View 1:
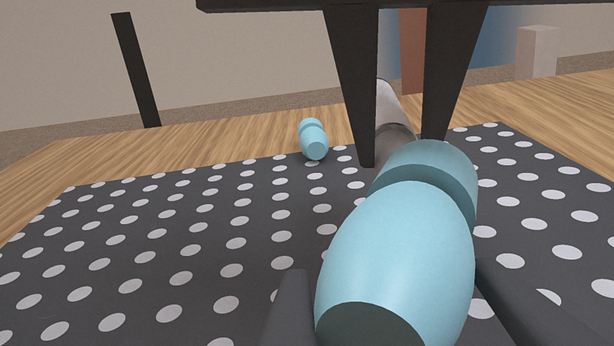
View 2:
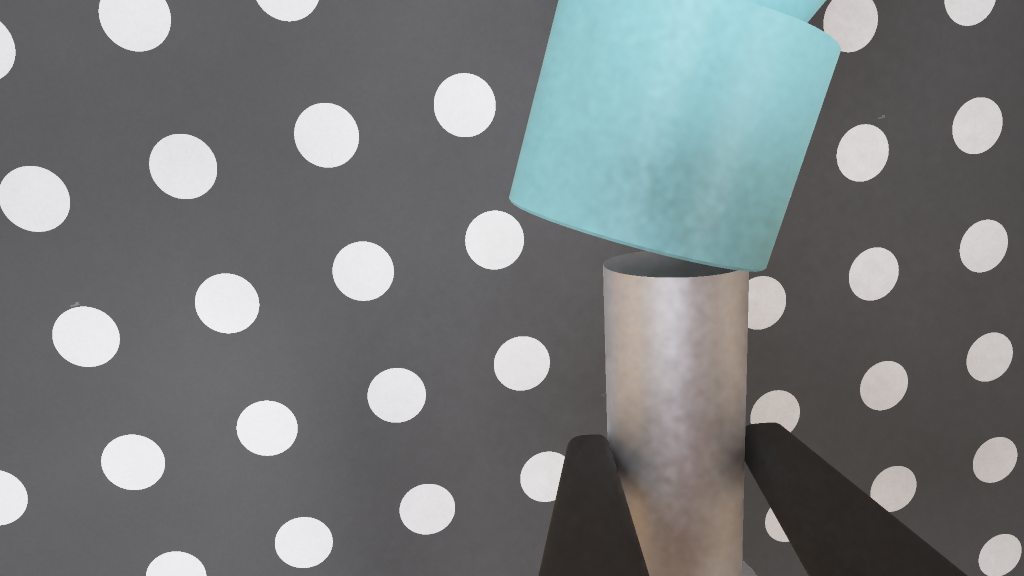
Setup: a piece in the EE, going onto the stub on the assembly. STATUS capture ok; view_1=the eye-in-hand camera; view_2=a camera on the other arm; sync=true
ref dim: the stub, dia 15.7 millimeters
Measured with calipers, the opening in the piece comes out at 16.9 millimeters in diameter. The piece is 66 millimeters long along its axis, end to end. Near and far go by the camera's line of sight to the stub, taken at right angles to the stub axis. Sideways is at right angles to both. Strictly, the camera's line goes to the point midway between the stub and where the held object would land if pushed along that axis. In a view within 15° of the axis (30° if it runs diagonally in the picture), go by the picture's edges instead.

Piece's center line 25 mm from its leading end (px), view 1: (414, 223)
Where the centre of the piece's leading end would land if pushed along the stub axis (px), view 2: (634, 275)
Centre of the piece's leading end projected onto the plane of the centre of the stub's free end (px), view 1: (425, 177)
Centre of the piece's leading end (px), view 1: (428, 183)
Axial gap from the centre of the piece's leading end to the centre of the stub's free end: 4 mm
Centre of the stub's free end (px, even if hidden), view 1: (405, 193)
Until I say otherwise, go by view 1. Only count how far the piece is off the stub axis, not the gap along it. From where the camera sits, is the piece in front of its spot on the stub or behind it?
in front
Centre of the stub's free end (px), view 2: (674, 262)
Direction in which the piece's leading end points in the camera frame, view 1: [0.39, -0.36, 0.85]
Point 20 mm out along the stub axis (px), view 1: (415, 226)
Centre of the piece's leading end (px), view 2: (633, 232)
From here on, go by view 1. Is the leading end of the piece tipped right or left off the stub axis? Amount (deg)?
16° right
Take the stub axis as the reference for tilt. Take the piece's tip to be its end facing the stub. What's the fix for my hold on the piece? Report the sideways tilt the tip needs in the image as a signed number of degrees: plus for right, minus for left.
-16°
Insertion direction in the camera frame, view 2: [0.06, 0.97, 0.23]
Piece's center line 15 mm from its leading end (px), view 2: (678, 82)
